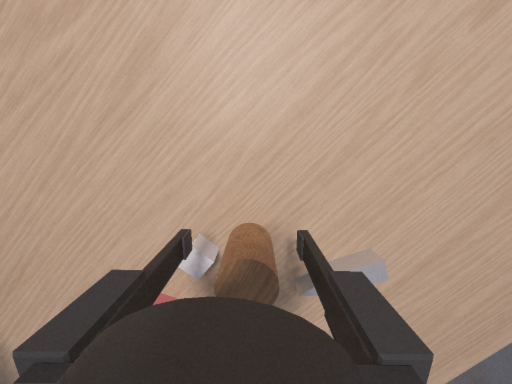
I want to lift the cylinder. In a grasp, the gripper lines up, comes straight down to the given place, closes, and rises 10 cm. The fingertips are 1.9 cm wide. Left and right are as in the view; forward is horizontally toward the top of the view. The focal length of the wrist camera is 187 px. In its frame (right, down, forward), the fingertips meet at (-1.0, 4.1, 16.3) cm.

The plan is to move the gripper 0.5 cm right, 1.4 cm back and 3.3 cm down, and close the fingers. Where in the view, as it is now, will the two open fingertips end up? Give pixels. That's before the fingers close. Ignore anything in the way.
(208, 237) and (294, 237)

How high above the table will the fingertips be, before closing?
3.2 cm

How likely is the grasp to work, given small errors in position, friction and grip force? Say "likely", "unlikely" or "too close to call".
too close to call
